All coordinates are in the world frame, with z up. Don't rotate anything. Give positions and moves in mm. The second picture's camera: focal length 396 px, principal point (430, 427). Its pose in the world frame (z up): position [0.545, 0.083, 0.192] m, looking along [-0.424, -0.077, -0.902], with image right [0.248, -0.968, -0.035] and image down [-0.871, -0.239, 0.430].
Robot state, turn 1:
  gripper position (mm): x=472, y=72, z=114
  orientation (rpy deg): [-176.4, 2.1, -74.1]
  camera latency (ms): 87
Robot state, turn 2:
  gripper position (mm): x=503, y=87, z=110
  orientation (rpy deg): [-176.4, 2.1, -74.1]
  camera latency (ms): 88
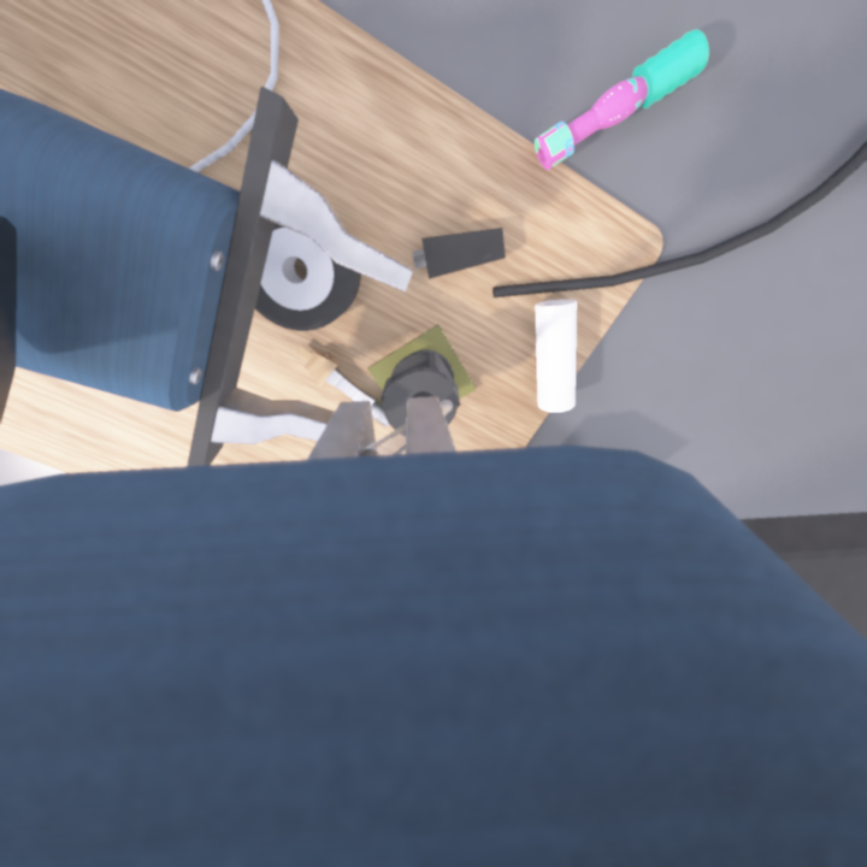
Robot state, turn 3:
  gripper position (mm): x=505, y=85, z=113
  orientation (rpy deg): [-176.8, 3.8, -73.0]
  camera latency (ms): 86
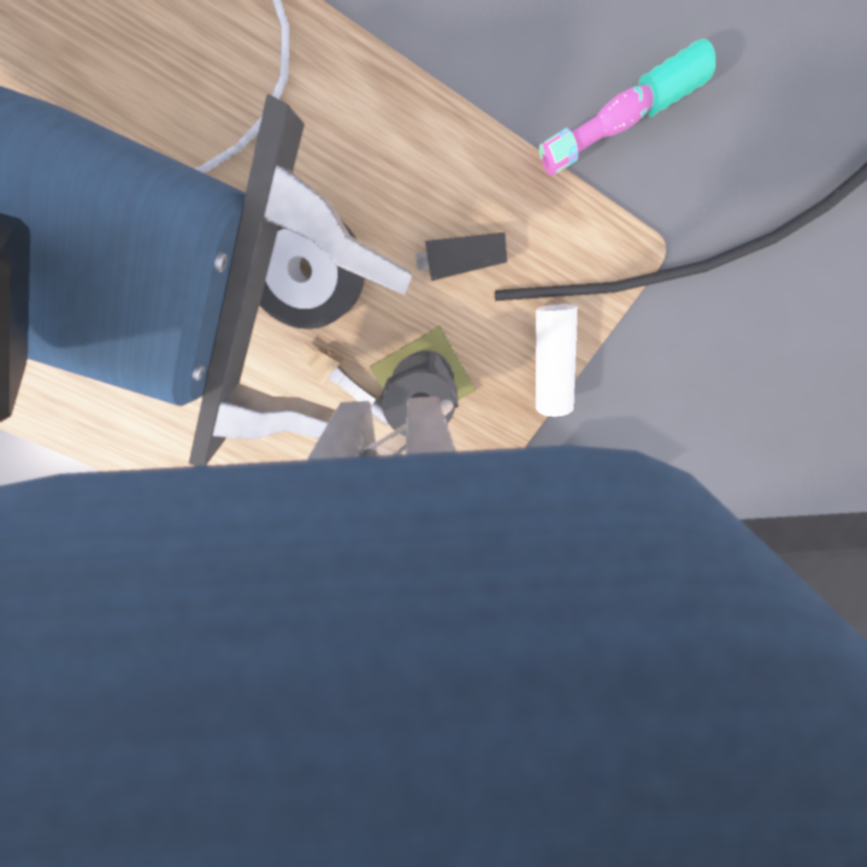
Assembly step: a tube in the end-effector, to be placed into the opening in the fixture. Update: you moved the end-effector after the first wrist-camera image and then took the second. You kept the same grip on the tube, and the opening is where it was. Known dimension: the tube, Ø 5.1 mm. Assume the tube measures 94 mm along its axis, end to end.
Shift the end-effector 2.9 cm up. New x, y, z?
x=505, y=85, z=142
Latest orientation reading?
[-176.8, 3.8, -73.0]
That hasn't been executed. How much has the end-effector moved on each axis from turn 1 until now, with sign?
x=33, y=13, z=-1
